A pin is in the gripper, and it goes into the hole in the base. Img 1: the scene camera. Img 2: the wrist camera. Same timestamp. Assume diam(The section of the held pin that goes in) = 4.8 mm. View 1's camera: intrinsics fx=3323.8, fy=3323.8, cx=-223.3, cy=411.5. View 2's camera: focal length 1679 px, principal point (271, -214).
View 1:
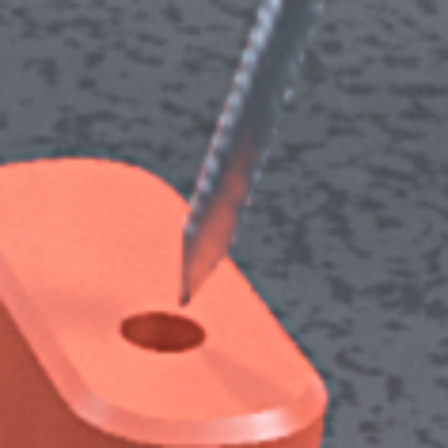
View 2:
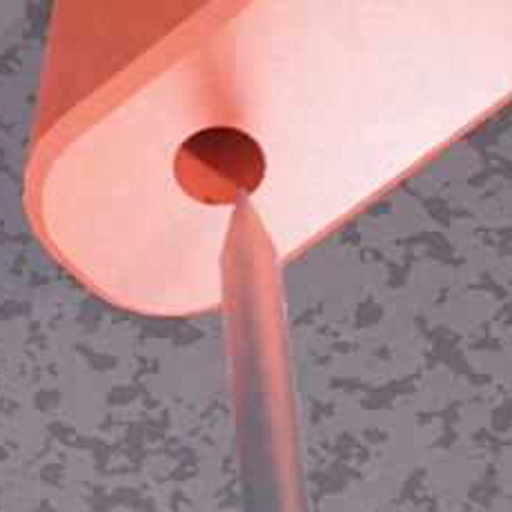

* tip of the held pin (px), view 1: (182, 305)
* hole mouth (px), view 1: (162, 332)
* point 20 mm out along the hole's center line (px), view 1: (183, 126)
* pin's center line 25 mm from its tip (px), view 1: (272, 58)
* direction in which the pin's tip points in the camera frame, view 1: [-0.24, 0.82, 0.52]
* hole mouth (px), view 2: (219, 166)
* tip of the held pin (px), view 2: (241, 191)
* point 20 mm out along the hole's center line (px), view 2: (222, 326)
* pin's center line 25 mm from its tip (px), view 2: (271, 461)
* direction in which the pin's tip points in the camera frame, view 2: [-0.10, -0.54, 0.83]
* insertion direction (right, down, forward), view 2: [-0.04, -0.36, 0.93]
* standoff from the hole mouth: 2.2 mm
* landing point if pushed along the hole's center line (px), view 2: (240, 176)
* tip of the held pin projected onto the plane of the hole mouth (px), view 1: (180, 326)

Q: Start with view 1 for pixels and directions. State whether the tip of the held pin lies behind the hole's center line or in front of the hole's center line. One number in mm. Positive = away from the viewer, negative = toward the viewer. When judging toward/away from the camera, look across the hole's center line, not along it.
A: 1.3

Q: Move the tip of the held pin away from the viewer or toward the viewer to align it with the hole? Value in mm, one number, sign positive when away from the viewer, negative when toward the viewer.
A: -1.3

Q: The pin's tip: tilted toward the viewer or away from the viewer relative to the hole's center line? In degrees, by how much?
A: away, 1 deg

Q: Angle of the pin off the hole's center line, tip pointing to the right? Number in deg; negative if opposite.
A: -12

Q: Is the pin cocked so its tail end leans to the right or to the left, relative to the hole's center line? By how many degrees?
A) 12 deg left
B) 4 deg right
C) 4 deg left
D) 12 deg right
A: D
